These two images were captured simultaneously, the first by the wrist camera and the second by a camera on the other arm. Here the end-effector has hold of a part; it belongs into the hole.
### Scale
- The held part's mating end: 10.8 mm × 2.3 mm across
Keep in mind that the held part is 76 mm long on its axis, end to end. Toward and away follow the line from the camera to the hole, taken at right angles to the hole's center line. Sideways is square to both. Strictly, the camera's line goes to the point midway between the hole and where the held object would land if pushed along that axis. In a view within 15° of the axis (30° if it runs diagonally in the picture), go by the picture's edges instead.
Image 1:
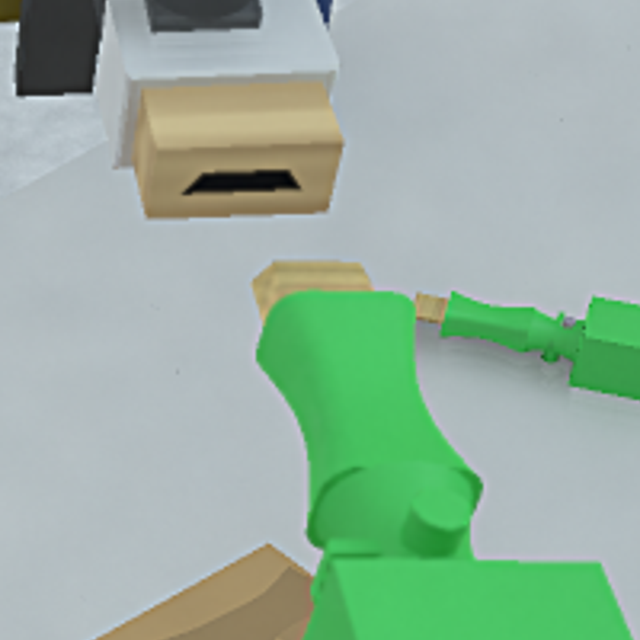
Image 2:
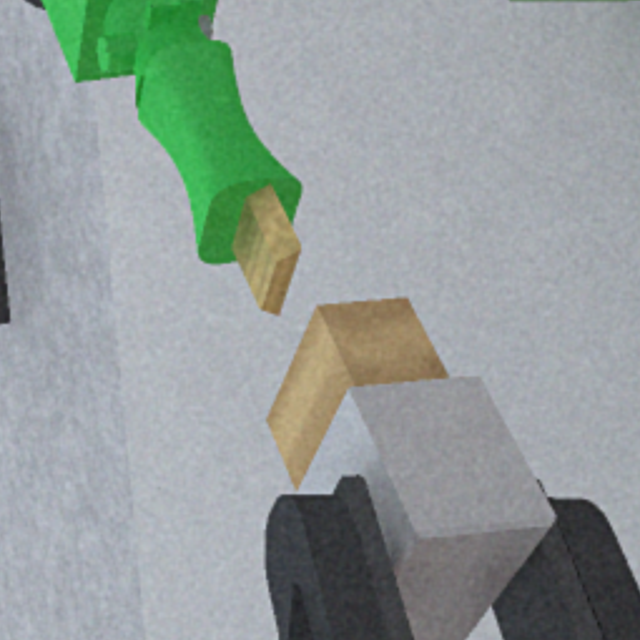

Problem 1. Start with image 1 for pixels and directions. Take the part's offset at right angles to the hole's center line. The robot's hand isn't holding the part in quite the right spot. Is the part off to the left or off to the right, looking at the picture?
It's off to the right.
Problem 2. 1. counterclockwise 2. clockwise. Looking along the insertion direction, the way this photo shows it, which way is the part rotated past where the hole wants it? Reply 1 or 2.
2
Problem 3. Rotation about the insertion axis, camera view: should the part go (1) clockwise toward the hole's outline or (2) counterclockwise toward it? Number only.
2
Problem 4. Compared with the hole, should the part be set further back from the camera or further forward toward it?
Further forward
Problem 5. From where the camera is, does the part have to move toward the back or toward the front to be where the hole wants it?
front
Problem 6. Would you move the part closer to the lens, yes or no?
Yes
